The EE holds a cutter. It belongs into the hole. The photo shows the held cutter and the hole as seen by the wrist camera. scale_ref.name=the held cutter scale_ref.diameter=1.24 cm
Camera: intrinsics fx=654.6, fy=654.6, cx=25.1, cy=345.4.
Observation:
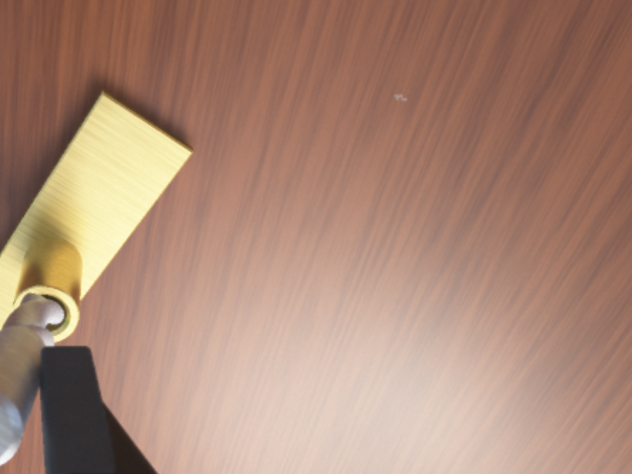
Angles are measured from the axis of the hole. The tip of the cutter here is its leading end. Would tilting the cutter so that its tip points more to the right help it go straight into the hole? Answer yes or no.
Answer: no

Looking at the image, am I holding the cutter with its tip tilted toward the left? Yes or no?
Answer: No

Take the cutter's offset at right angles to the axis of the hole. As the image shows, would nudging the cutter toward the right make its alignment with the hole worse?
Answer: No

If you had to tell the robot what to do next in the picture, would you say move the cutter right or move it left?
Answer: I'd say move it right.

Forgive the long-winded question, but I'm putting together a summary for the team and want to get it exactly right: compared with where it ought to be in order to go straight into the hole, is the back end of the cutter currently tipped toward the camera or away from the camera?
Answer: Toward

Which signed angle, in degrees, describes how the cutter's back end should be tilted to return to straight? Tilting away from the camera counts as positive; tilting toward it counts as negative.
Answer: +20.1°

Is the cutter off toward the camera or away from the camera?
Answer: toward the camera
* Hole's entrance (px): (44, 315)
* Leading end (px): (42, 308)
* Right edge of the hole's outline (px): (66, 319)
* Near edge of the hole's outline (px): (47, 297)
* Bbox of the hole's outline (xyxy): [23, 296, 66, 334]
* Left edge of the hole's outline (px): (23, 312)
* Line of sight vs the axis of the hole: 31.8 deg
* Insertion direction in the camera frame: [0.11, -0.56, 0.82]
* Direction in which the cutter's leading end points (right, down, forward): [0.12, -0.24, 0.96]

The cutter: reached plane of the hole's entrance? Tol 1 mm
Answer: No
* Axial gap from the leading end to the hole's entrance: 0.64 cm
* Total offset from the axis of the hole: 0.63 cm
